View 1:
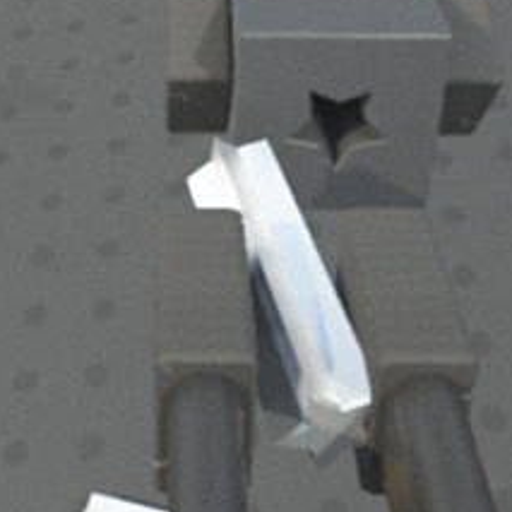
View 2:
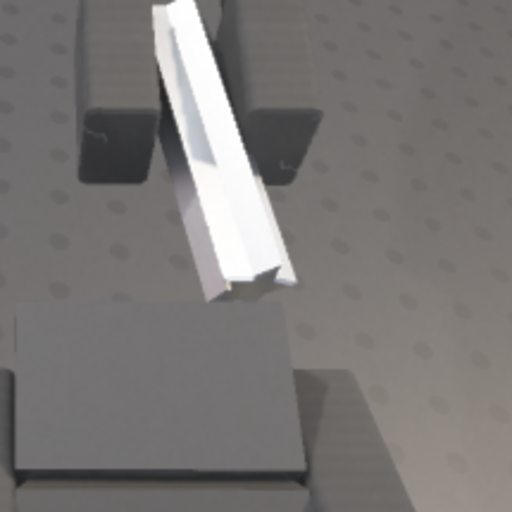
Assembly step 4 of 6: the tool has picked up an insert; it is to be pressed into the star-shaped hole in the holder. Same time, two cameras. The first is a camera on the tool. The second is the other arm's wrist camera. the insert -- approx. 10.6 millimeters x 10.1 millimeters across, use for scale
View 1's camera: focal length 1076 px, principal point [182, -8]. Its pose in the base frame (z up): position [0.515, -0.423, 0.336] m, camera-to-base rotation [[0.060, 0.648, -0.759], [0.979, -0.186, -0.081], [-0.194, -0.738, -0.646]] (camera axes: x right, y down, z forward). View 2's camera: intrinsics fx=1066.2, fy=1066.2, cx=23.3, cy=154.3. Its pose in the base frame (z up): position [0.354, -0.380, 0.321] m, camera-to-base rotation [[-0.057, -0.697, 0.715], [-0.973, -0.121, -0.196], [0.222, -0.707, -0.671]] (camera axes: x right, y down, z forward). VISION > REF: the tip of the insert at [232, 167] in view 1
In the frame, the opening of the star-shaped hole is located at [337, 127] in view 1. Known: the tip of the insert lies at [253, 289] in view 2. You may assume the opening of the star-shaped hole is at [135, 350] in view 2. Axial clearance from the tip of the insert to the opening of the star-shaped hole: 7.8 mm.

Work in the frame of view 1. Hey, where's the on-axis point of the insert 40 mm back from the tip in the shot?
[332, 429]
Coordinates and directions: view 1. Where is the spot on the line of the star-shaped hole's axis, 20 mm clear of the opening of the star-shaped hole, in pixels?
[362, 227]
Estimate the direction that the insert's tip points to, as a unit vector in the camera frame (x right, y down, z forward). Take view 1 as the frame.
[-0.19, -0.45, 0.88]
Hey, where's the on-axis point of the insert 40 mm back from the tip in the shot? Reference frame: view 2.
[167, 20]
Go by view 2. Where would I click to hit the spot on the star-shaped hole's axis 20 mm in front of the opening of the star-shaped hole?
[126, 192]
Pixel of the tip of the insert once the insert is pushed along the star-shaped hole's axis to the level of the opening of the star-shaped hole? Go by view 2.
[261, 353]
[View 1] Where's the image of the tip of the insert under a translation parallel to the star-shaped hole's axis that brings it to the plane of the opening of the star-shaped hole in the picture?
[229, 132]
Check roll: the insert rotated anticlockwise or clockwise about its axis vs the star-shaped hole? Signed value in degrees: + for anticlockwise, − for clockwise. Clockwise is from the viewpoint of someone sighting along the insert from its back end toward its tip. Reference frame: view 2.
-10
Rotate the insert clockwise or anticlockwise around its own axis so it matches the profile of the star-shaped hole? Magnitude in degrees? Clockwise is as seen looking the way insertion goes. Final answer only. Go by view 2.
Anticlockwise, 10 degrees
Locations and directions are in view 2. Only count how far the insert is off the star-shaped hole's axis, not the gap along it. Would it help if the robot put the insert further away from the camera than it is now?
No
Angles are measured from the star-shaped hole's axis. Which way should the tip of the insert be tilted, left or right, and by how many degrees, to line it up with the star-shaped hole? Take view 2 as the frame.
Left, 10 degrees
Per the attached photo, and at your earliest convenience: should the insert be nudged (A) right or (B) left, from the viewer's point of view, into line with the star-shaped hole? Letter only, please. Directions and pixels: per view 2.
B
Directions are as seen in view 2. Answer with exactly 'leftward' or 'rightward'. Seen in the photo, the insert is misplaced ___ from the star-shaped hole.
rightward
